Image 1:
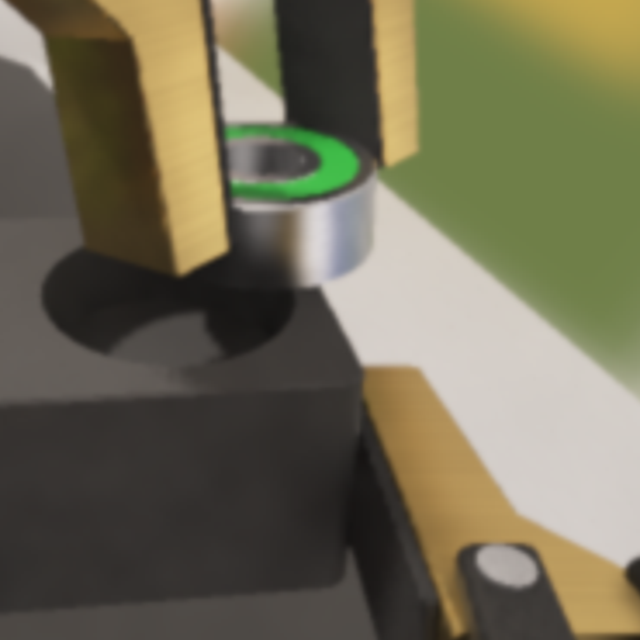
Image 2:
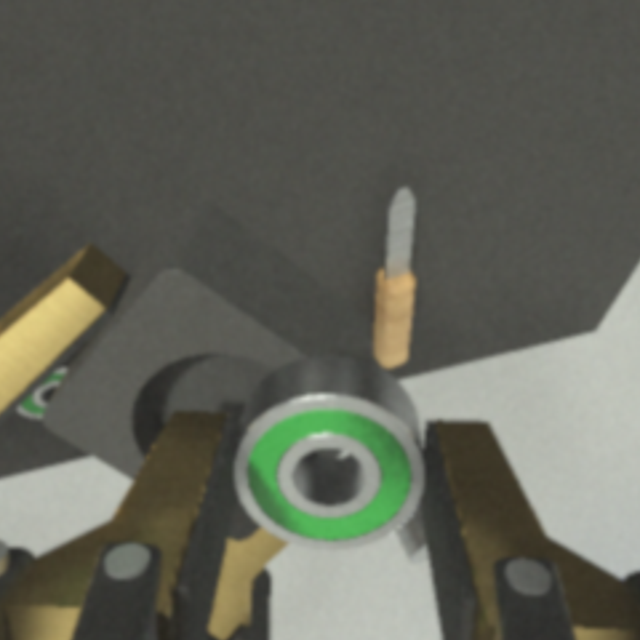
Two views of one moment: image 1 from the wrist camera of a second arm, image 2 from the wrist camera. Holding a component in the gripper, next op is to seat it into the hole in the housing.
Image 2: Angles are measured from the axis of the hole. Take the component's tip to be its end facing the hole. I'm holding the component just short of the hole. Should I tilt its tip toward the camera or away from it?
Toward the camera.

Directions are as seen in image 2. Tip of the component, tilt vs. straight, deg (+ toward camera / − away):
-2°

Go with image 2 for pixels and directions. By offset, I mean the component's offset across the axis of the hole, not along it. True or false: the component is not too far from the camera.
True

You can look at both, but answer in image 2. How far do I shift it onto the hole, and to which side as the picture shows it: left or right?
18 mm to the left
